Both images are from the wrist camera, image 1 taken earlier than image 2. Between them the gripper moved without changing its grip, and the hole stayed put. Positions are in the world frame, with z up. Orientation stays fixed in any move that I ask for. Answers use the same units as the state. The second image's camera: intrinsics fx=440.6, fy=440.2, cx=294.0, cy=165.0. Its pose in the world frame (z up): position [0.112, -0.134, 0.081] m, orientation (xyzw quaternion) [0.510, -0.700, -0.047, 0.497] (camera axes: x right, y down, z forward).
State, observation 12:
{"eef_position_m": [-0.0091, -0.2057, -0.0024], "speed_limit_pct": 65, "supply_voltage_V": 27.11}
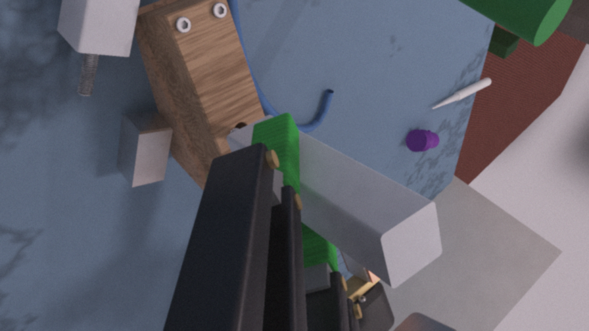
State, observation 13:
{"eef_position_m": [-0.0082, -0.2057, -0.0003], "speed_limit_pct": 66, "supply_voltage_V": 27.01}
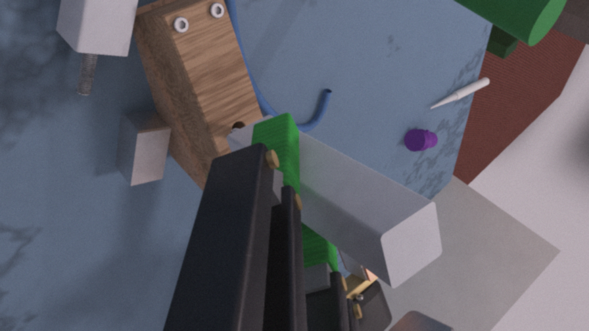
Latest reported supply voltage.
27.01 V
